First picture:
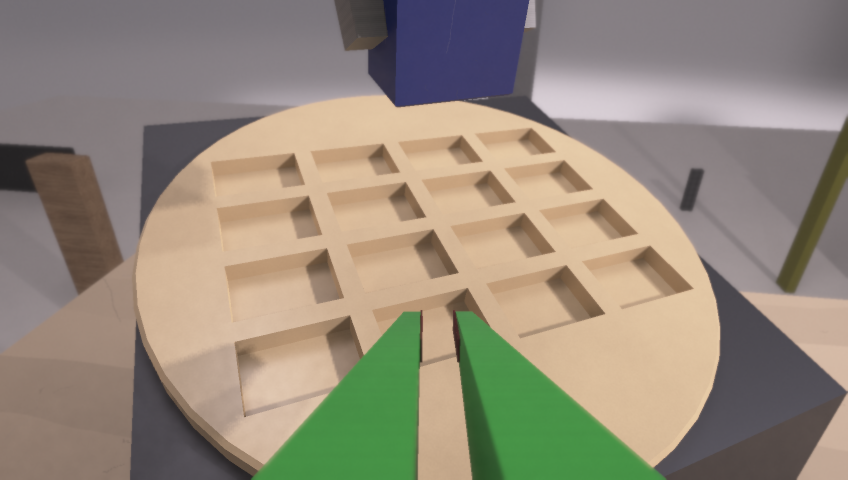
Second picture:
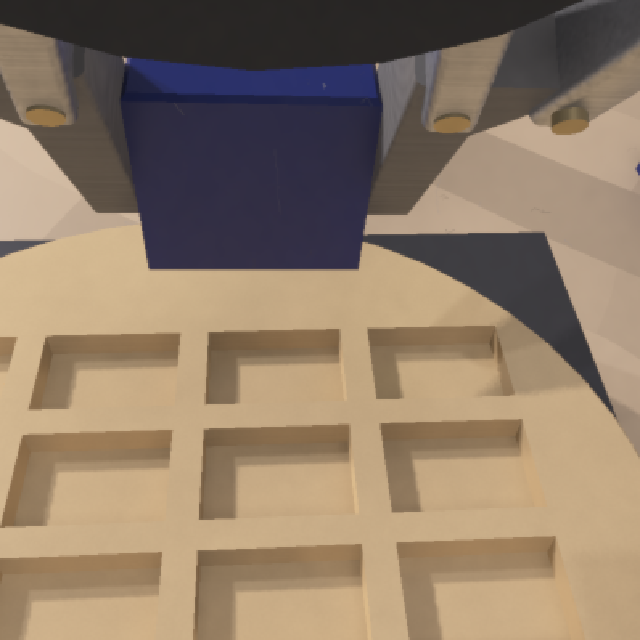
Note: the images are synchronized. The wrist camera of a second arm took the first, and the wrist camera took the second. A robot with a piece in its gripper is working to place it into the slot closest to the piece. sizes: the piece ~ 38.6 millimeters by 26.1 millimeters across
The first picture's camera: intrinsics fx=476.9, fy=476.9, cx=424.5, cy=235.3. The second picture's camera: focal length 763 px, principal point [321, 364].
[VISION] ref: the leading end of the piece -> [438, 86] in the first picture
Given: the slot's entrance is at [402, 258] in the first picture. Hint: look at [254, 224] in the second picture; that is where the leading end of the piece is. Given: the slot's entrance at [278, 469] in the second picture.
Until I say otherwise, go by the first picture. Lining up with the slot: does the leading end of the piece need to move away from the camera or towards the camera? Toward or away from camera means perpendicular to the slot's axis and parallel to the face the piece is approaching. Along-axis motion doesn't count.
away

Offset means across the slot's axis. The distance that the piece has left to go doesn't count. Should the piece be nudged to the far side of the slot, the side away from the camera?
Yes

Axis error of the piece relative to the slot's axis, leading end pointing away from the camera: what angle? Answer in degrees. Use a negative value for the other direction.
-4

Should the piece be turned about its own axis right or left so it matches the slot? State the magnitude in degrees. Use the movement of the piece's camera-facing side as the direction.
0°

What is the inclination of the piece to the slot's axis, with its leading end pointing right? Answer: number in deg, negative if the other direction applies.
+4
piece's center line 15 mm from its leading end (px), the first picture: [442, 36]
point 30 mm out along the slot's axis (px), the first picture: [408, 205]
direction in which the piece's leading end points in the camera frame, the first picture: [-0.06, 0.78, 0.62]
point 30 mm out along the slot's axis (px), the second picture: [276, 402]
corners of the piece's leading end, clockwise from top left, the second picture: [162, 181], [343, 183], [352, 269], [154, 269]
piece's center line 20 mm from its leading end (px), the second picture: [253, 140]
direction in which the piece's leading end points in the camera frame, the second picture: [-0.06, 0.59, 0.81]
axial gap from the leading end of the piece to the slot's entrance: 81.3 mm
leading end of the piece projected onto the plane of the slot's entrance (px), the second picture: [265, 457]
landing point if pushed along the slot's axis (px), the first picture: [412, 263]

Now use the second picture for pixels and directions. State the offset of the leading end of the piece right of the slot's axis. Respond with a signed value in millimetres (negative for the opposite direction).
-3.3

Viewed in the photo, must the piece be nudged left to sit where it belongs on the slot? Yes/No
No
